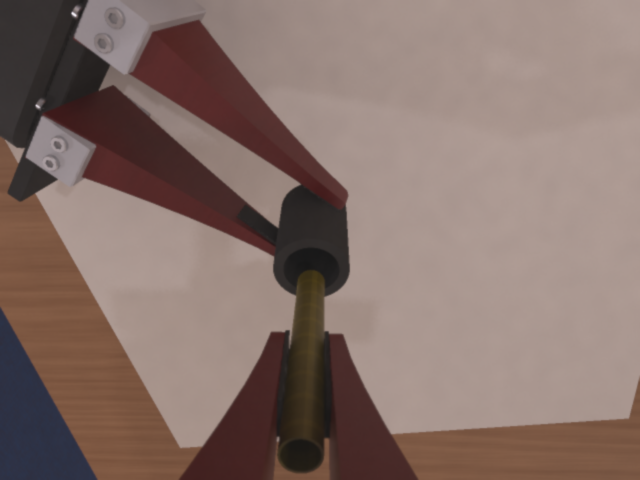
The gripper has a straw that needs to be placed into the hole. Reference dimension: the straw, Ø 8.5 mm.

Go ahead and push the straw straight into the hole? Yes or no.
No. Swing the straw's rear end 15 degrees farther from the camera, pivoting on its leading end. Then push it straight in.
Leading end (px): (311, 282)
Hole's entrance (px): (311, 270)
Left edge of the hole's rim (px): (283, 268)
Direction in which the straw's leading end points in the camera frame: [0.00, -0.36, 0.93]
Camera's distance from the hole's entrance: 16.0 cm
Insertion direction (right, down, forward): [0.00, -0.59, 0.81]
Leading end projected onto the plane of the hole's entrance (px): (311, 274)
